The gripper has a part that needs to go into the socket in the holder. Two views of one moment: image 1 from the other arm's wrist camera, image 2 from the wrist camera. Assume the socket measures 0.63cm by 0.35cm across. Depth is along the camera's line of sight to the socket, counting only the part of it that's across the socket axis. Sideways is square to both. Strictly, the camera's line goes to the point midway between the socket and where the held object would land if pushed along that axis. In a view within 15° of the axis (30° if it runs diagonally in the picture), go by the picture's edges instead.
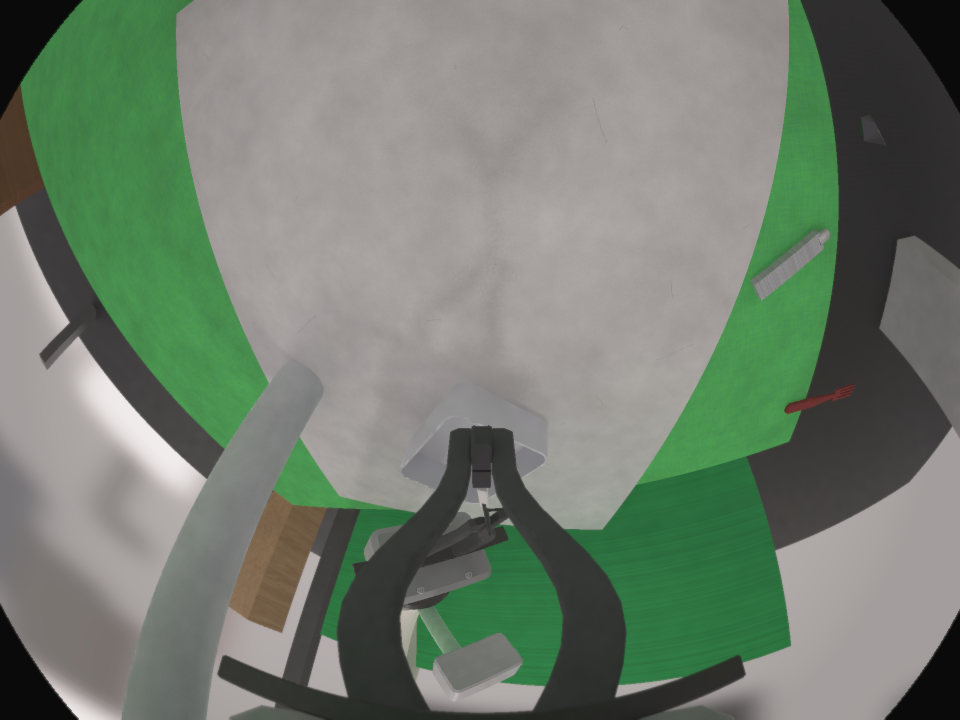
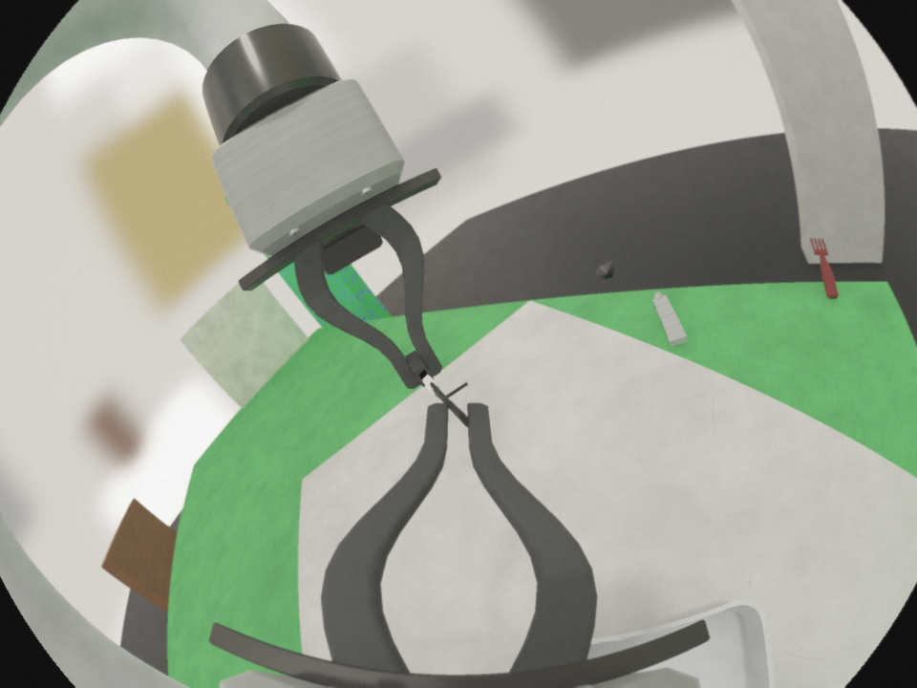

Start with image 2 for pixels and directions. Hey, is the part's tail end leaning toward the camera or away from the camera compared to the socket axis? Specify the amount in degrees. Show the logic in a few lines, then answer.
If it were straight, the part would be seen about 26° from end-on
It's seen about 25° from end-on
Its tail end leans 26 - 25 = 1° toward the camera, so its tip points away from the camera
Answer: 1° toward
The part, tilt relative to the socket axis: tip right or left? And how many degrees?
5° left
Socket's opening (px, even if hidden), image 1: [481, 477]
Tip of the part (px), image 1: [481, 485]
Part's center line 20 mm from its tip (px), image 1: [485, 510]
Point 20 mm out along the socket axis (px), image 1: [481, 503]
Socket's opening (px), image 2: [424, 376]
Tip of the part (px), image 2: [427, 381]
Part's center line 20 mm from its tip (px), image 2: [443, 398]
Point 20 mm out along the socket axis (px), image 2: [436, 395]
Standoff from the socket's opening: 5.7 mm
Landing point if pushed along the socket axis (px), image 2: [424, 376]
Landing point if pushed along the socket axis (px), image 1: [481, 477]
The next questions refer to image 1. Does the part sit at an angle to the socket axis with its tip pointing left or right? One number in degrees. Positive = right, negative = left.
-5
